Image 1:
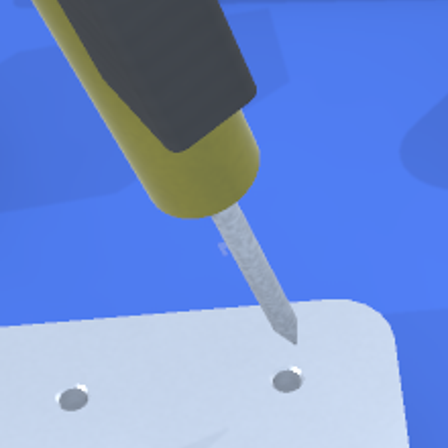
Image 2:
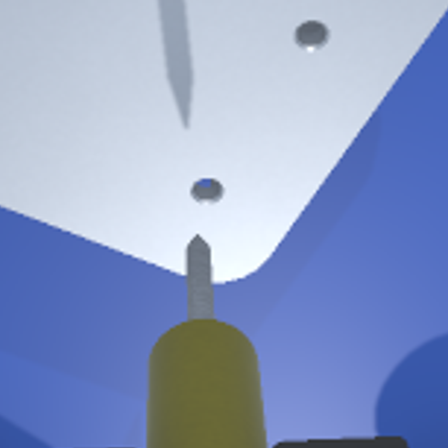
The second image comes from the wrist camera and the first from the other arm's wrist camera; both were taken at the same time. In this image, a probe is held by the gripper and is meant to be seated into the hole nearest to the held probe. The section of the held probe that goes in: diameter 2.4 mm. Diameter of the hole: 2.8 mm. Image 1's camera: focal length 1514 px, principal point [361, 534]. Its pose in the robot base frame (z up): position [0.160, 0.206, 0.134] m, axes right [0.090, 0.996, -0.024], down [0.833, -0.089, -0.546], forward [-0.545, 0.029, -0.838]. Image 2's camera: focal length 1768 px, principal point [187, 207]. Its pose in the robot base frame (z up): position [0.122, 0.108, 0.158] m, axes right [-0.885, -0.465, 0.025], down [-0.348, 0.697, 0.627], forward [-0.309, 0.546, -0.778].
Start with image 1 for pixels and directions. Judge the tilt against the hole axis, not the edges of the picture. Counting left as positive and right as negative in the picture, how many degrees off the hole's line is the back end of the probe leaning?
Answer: 13°

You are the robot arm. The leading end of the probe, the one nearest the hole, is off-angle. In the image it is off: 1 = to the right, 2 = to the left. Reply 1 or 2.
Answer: 1

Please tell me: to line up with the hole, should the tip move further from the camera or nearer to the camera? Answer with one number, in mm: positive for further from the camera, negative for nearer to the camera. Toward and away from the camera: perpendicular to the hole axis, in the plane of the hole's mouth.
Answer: 0.7

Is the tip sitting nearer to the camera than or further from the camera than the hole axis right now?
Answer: nearer

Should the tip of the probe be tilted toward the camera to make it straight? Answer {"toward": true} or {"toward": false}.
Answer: {"toward": true}

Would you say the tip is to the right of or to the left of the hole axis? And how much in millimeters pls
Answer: 1.2 mm right

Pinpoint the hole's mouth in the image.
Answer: [286, 379]

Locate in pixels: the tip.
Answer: [295, 343]

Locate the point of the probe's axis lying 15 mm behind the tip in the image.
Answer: [247, 254]

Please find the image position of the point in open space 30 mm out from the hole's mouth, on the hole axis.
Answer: [262, 147]

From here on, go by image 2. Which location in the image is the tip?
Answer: [197, 235]

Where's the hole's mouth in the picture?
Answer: [207, 191]

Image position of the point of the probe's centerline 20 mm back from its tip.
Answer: [201, 329]

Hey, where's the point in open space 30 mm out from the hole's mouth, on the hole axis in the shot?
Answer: [218, 401]

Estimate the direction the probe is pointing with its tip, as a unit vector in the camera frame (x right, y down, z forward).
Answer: [-0.01, -0.40, 0.91]

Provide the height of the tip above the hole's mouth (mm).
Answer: 6.1

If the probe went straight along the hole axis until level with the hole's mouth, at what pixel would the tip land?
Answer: [195, 196]

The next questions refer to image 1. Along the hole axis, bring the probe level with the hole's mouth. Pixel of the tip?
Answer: [299, 383]

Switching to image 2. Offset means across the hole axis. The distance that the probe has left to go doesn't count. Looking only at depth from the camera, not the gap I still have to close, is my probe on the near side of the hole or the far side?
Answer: It's on the far side.

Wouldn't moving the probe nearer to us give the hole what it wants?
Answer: Yes
